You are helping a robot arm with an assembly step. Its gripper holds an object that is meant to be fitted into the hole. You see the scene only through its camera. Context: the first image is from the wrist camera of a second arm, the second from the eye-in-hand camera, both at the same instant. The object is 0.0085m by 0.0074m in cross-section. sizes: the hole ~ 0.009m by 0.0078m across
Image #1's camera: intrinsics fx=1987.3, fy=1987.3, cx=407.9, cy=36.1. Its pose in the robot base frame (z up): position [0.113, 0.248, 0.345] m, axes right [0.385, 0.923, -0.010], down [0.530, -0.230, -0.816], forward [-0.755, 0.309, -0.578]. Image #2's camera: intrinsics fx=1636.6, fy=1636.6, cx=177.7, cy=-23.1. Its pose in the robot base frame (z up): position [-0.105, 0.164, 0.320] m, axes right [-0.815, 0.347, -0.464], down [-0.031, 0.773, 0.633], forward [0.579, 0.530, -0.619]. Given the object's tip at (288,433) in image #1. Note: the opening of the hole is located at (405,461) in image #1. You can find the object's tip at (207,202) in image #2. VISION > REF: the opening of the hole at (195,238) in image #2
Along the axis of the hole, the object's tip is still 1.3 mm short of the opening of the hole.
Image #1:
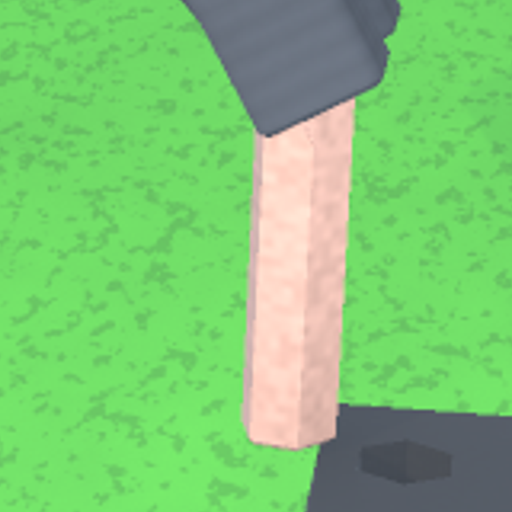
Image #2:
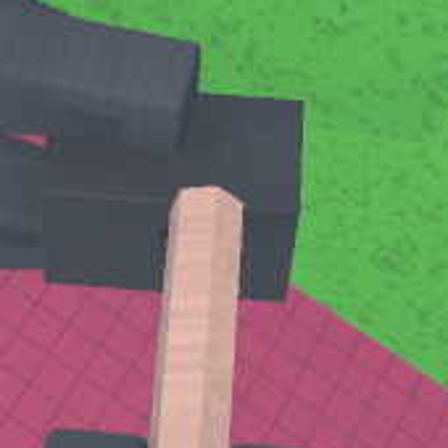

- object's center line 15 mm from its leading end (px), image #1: (296,265)
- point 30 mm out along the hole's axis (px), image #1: (427,118)
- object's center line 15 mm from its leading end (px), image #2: (198,320)
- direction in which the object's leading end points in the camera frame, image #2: [0.08, -0.76, 0.65]
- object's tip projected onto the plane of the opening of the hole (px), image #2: (207,192)
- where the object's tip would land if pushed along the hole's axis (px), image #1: (287,447)
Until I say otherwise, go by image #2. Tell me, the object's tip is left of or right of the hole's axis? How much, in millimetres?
1.0 mm right
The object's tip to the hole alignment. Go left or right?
left
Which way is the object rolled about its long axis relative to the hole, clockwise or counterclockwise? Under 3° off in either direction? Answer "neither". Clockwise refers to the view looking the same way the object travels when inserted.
counterclockwise
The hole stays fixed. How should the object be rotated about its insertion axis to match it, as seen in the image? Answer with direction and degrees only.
clockwise 16.2 degrees
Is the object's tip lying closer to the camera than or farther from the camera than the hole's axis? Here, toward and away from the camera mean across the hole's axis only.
closer
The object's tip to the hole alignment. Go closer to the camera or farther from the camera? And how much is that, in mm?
10.1 mm farther
